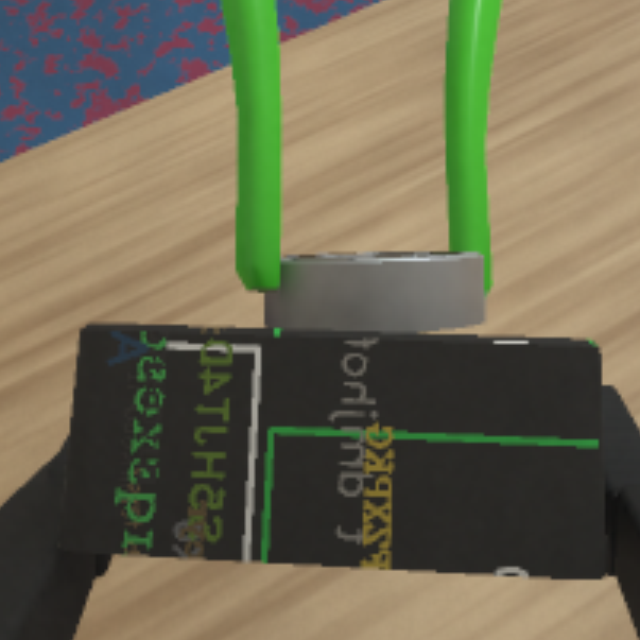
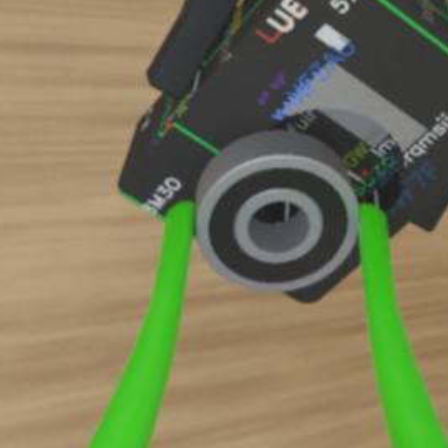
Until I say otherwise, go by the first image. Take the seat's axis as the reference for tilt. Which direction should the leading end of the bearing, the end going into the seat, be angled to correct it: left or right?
left
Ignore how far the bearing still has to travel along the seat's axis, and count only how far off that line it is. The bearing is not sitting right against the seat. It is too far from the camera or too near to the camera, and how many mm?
Too far from the camera, by 6.4 mm.
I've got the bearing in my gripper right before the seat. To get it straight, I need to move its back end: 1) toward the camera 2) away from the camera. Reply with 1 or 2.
2
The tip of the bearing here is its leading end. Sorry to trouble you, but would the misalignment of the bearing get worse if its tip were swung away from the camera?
Yes
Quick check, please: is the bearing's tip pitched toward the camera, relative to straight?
No
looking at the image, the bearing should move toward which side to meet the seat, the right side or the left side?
the left side
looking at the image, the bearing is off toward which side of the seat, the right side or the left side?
the right side
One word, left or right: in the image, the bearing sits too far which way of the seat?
right
